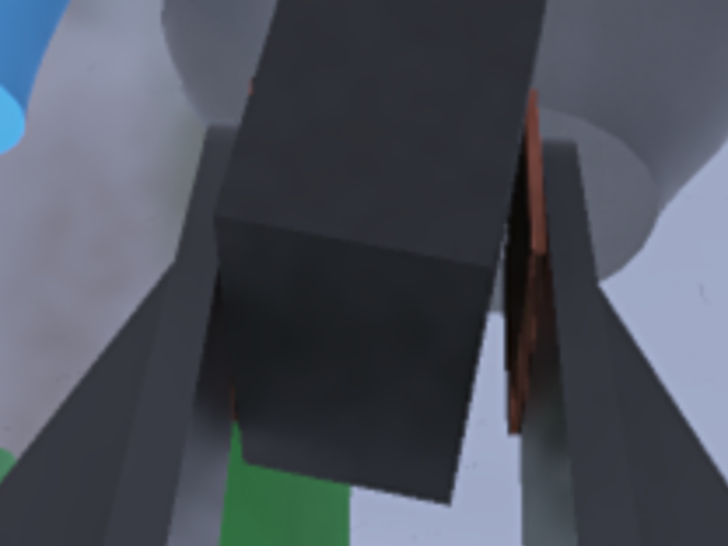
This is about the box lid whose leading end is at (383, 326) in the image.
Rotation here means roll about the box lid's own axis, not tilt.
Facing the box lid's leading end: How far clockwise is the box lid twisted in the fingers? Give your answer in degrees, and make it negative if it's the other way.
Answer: -9
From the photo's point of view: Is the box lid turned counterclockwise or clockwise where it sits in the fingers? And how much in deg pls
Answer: Clockwise, 9°
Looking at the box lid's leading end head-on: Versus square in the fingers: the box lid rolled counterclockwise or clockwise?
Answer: Counterclockwise
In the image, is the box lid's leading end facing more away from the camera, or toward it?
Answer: Away
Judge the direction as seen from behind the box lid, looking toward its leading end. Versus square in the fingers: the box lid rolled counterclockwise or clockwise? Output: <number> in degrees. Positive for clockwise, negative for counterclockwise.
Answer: 9
